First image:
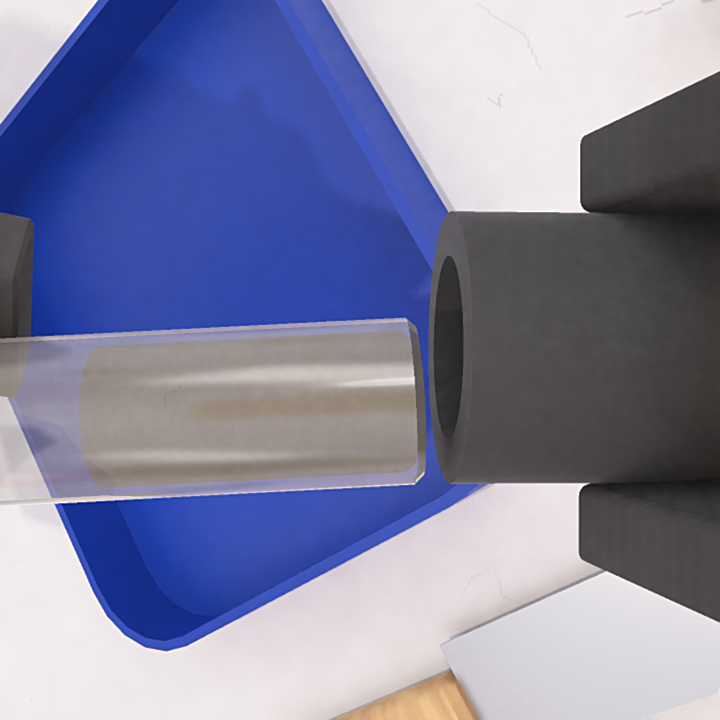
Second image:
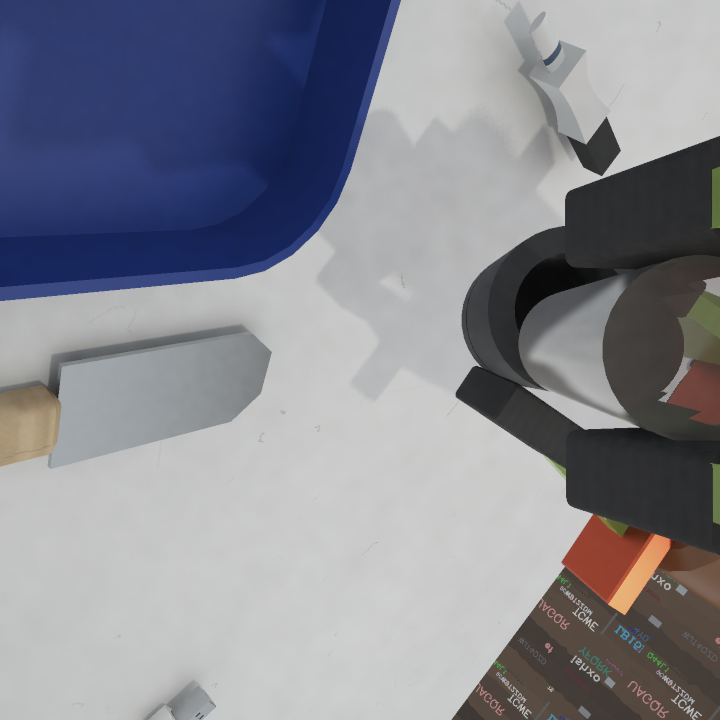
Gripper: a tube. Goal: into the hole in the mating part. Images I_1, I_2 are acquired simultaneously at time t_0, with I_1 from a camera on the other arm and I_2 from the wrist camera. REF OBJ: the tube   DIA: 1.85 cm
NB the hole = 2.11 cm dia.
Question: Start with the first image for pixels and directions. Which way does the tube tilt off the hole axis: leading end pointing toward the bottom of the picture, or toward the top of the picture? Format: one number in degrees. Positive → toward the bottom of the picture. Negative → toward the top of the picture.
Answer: -3

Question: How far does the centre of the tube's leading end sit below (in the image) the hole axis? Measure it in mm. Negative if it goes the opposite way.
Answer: 6

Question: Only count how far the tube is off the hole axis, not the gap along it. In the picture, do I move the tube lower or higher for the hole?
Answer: Move it higher in the picture.

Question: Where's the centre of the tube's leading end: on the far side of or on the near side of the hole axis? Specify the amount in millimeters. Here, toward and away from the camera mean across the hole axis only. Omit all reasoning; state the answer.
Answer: 2 mm to the near side

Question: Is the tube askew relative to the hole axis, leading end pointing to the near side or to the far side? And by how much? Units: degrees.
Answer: 2 degrees to the near side

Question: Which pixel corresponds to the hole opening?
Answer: [446, 347]

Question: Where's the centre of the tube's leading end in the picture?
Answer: [418, 400]

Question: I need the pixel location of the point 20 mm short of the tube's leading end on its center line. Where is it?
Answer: [239, 409]

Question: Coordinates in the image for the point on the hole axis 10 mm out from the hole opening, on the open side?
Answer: [359, 347]

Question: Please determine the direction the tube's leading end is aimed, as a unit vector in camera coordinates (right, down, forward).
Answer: [1.00, -0.05, 0.01]

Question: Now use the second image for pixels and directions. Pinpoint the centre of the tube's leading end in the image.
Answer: [570, 343]

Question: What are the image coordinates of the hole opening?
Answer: [572, 309]

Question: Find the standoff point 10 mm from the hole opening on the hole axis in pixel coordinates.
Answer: [588, 306]

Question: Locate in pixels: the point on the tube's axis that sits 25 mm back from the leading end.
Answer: [604, 345]

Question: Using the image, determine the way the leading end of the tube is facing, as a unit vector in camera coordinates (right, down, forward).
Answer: [0.07, -0.03, 1.00]

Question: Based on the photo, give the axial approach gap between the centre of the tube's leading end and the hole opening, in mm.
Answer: 4

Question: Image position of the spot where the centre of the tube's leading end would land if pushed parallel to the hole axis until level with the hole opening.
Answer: [565, 343]

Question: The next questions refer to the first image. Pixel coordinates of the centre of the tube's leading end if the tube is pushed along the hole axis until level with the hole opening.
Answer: [449, 400]

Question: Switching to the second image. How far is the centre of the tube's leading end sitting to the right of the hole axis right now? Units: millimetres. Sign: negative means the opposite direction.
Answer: -1
